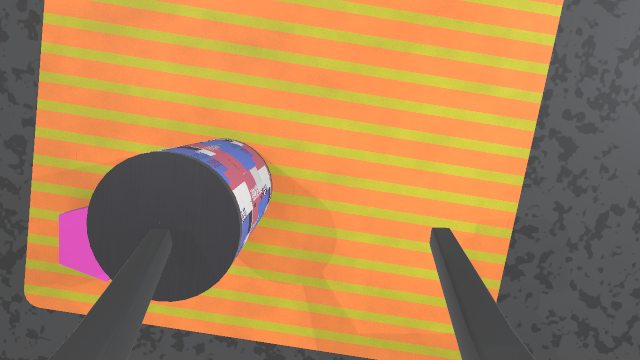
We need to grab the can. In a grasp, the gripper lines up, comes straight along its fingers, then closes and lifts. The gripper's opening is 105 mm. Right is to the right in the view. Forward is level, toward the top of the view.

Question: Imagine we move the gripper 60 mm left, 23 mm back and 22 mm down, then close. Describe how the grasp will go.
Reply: It slips out as the fingers close.
